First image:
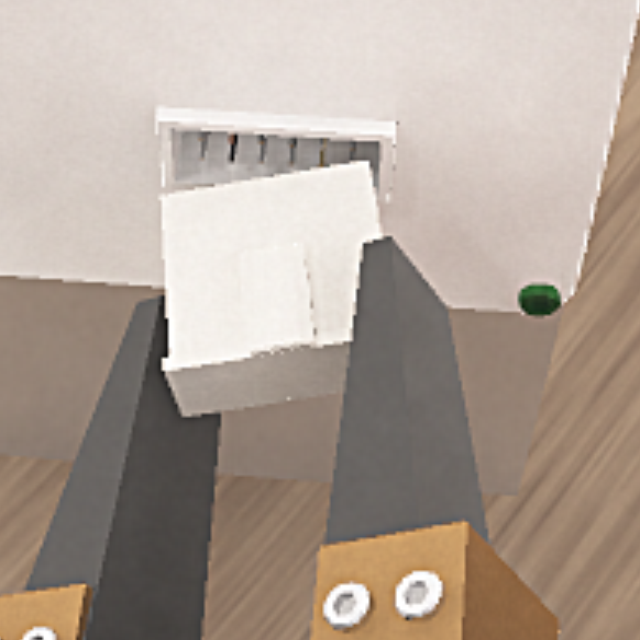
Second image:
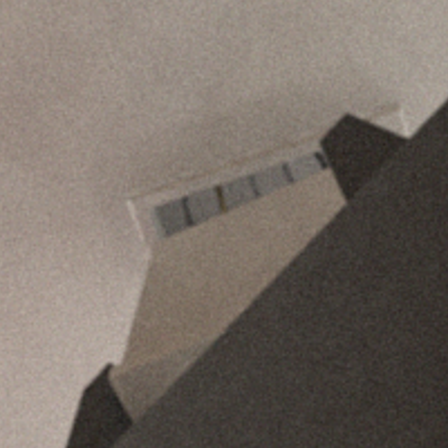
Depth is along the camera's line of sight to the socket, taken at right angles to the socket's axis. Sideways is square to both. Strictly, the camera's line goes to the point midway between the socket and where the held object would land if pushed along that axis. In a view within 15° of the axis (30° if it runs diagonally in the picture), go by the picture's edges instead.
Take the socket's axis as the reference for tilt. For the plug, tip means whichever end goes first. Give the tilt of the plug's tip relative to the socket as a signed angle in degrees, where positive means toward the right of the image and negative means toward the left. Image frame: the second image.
+10.2°
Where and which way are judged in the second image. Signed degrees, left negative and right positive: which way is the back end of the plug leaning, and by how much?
-10.2°
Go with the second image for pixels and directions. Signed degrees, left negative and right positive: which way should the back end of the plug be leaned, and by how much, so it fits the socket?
+10.2°
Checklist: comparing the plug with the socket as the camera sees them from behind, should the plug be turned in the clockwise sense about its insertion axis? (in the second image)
Yes
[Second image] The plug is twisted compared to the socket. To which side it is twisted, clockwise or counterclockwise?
Counterclockwise
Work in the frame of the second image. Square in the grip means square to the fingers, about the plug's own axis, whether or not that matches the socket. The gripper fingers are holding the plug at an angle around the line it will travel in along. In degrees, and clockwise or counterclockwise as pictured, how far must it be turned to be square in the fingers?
20.7 degrees, counterclockwise
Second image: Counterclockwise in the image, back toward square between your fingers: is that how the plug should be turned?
Yes
